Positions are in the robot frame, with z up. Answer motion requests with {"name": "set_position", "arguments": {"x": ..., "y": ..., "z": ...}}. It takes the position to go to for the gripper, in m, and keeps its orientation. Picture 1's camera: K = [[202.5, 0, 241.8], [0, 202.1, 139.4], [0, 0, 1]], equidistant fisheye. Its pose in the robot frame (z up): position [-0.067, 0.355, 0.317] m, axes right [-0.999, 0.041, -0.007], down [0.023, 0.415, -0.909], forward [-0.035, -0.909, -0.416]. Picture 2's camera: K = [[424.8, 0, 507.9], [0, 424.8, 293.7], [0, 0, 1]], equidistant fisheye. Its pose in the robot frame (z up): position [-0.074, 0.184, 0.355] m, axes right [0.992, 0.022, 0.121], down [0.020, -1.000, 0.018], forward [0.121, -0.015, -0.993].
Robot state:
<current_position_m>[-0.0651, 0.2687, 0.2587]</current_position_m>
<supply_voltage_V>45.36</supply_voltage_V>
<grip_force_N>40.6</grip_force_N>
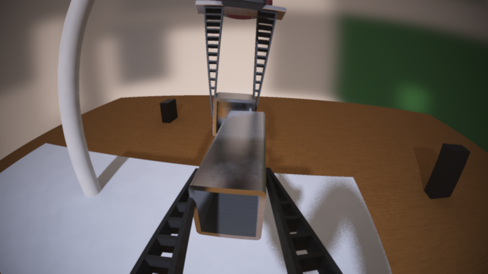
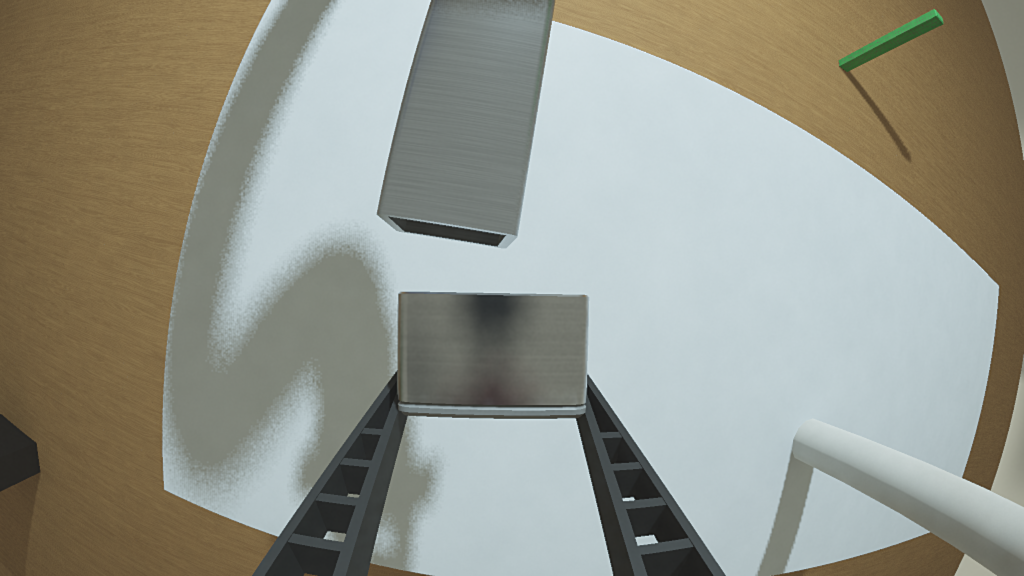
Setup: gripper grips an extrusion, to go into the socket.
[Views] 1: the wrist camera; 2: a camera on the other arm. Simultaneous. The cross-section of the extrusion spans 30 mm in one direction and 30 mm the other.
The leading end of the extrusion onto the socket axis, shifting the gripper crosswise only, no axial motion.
{"name": "set_position", "arguments": {"x": -0.0545, "y": 0.2688, "z": 0.2620}}
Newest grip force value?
40.6 N
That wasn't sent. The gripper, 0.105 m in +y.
{"name": "set_position", "arguments": {"x": -0.0651, "y": 0.3737, "z": 0.2587}}
